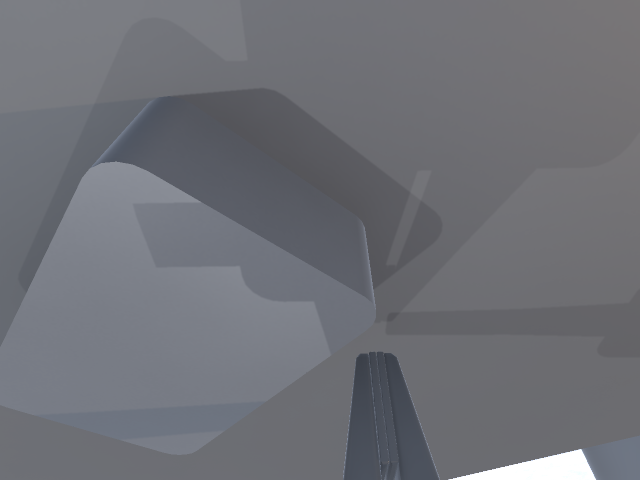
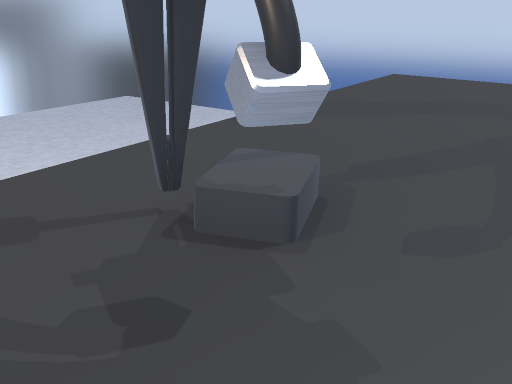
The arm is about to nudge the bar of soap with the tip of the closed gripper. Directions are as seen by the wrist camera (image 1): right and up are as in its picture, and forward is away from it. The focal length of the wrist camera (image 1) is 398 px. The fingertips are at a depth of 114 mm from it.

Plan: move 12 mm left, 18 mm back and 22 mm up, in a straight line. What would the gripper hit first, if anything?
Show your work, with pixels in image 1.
Path of the gripper's tip: (374, 362) to (334, 295)
Height above the table: 14 mm to 14 mm
After 19 mm, a finger hits the bar of soap at (325, 357).
Answer: The bar of soap
